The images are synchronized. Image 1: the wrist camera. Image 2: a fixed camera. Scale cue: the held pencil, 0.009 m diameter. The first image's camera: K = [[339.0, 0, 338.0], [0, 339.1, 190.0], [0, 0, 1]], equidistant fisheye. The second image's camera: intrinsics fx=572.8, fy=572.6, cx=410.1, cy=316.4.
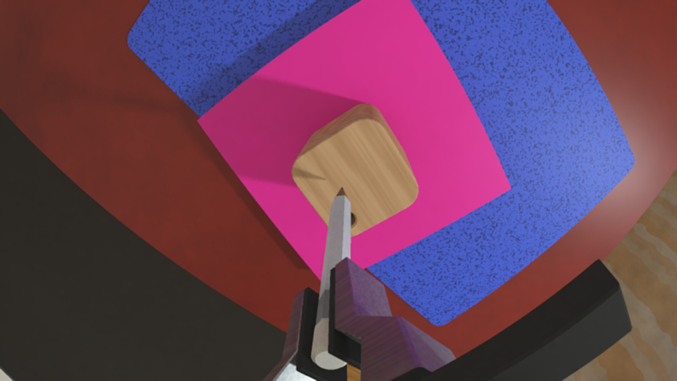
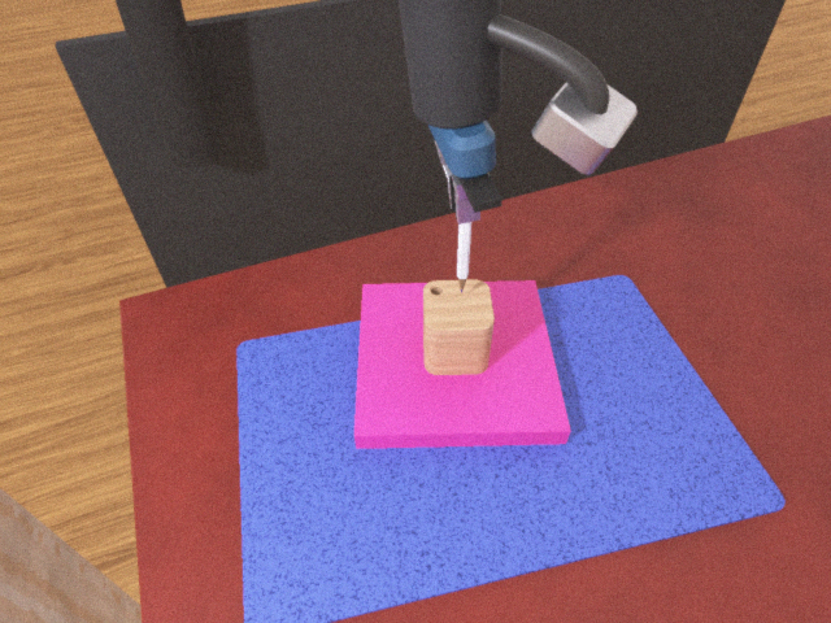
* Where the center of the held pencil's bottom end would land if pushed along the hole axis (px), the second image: [461, 298]
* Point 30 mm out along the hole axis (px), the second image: [437, 262]
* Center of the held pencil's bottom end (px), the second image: [461, 292]
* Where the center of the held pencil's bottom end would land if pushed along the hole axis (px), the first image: [342, 183]

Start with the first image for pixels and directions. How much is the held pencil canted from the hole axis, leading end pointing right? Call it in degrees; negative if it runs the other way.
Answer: -2

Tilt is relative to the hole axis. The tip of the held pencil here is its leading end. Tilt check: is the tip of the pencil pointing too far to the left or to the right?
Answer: left

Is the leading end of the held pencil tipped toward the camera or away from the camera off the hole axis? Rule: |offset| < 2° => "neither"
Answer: neither
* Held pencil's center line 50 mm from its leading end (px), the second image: [464, 246]
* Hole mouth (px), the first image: [346, 220]

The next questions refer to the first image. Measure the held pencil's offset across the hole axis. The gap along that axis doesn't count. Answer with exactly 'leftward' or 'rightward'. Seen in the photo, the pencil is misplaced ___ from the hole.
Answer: leftward

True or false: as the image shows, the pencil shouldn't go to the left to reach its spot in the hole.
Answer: True
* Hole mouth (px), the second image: [436, 290]
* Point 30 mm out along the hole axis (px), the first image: [343, 248]
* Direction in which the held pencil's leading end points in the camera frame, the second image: [0.03, 0.65, 0.76]
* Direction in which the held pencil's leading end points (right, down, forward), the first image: [0.03, -0.37, 0.93]

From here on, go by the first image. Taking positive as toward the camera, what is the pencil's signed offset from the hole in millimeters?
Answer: +21.3 mm

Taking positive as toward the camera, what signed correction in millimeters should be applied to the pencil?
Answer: -21.3 mm
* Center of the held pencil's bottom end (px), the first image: [342, 187]

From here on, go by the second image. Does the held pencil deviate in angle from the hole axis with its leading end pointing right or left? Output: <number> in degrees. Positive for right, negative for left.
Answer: 1
